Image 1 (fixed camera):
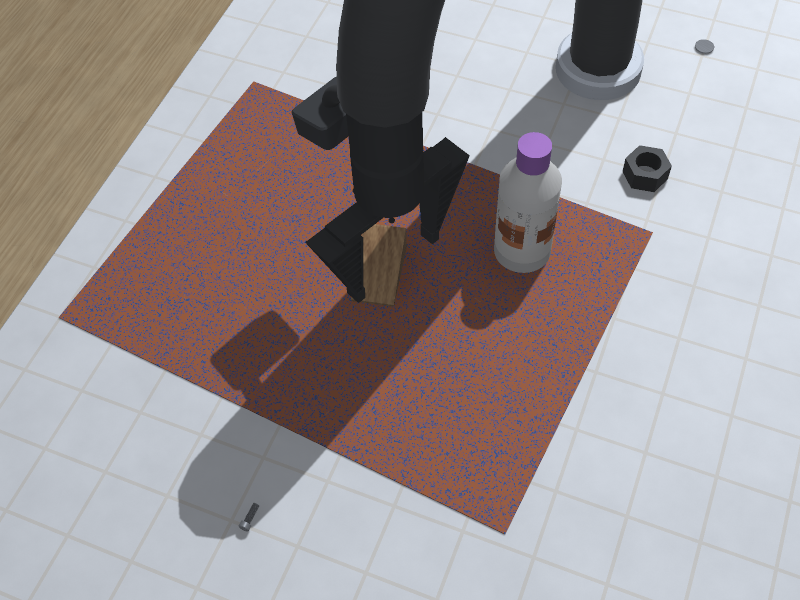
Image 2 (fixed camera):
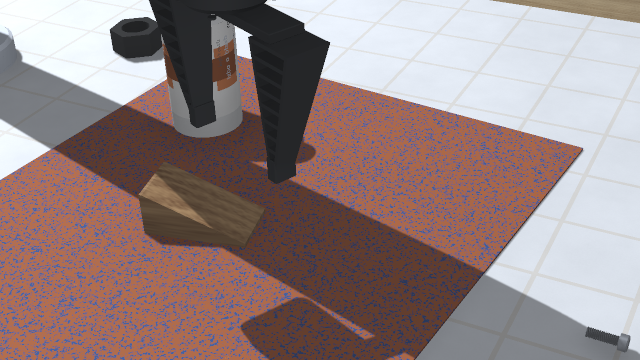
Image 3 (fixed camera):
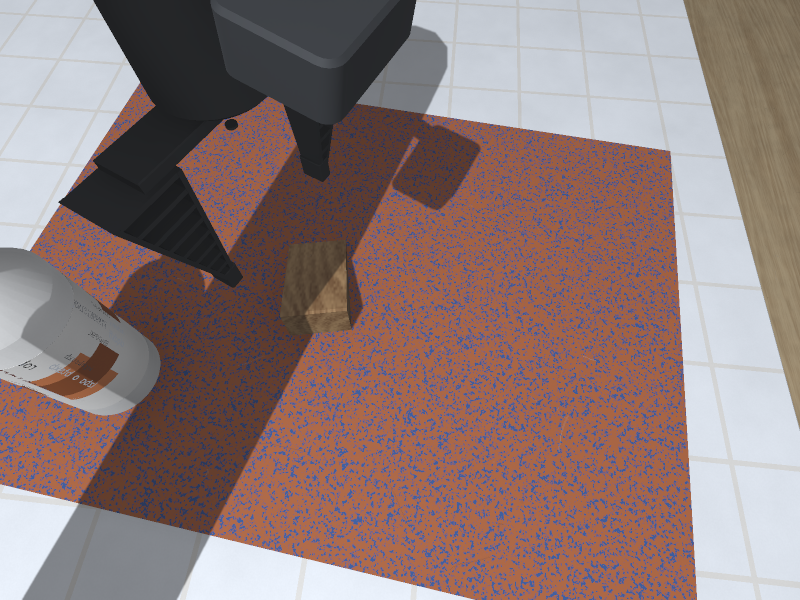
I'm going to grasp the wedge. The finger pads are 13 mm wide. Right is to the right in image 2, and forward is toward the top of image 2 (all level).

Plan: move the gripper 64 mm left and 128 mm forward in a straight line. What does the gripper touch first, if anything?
The bottle
